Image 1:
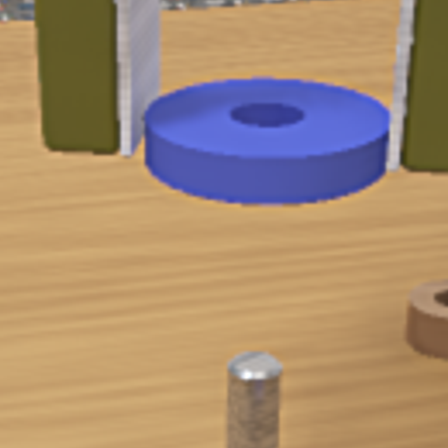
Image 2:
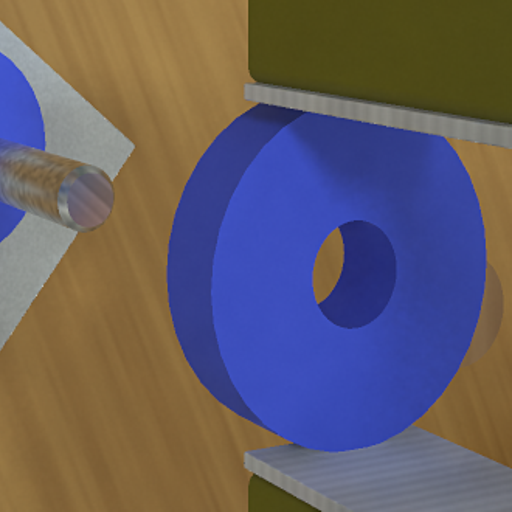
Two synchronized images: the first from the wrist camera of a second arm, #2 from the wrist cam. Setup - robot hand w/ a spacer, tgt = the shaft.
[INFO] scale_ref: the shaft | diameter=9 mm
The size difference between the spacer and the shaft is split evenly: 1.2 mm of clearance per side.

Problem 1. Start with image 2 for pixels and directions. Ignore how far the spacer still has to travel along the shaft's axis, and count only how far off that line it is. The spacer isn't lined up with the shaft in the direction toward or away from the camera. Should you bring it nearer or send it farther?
Nearer
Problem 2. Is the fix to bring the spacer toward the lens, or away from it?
Toward the lens, 4.8 mm.
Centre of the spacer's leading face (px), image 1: (265, 160)
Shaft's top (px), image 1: (254, 361)
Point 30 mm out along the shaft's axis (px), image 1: (260, 183)
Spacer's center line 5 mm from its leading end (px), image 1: (267, 128)
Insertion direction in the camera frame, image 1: [0.01, 0.82, 0.57]
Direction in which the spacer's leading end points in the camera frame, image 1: [0.01, 0.82, 0.57]
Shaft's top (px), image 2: (90, 200)
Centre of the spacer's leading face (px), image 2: (303, 257)
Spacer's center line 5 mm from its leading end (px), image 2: (339, 269)
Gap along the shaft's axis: 31.8 mm
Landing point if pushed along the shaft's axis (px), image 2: (122, 198)
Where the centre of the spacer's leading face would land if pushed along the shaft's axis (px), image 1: (259, 347)
